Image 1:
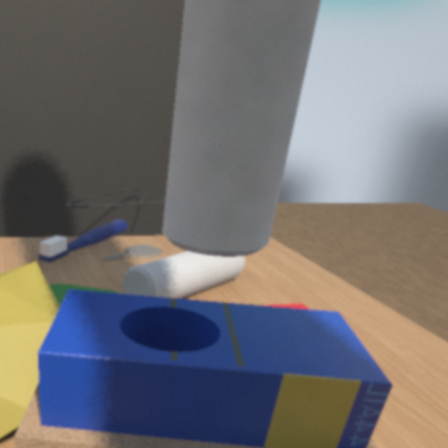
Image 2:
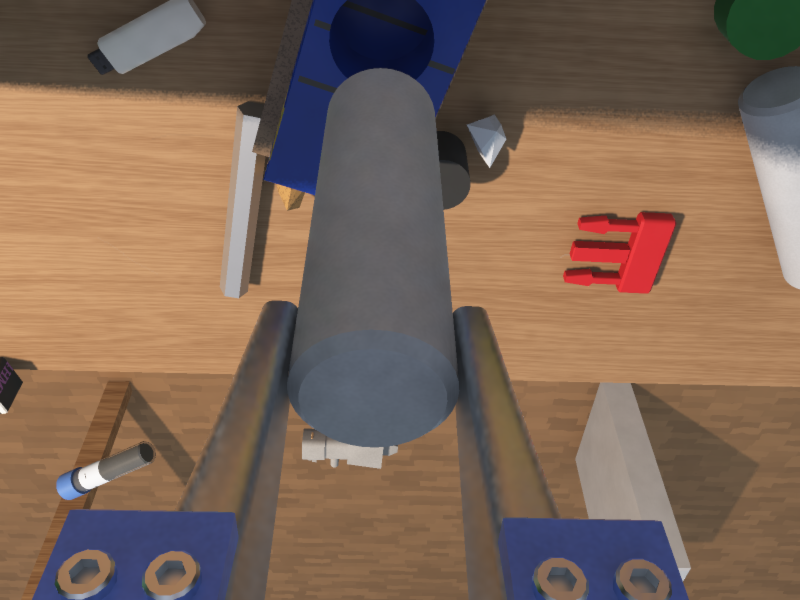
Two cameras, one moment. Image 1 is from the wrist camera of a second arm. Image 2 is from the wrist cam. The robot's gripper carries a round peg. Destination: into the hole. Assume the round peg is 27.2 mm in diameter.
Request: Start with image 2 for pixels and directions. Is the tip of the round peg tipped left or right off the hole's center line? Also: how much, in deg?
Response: 0 degrees
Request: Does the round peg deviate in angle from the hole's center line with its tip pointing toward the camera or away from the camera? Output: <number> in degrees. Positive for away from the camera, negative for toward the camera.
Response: 0
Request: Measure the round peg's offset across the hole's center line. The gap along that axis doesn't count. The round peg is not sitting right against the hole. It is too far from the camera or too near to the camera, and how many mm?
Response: Too far from the camera, by 10 mm.
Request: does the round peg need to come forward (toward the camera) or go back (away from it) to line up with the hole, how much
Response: forward, 10 mm
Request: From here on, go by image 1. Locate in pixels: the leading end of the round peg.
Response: (213, 242)
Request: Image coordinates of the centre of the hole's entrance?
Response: (169, 327)
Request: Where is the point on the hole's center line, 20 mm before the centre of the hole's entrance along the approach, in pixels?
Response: (178, 258)
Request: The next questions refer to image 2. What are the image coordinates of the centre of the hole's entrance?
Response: (381, 42)
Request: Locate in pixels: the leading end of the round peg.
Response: (381, 116)
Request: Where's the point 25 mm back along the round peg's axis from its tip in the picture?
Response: (379, 167)
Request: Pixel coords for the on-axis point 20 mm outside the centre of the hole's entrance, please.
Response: (380, 73)
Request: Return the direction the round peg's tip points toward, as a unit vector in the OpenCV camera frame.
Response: [-0.01, -0.66, 0.75]
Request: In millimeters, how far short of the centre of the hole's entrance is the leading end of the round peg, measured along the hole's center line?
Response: 24 mm
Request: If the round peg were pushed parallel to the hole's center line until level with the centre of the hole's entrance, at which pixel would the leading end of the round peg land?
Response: (382, 76)
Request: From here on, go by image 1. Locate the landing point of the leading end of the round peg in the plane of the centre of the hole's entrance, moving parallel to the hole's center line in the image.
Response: (201, 324)
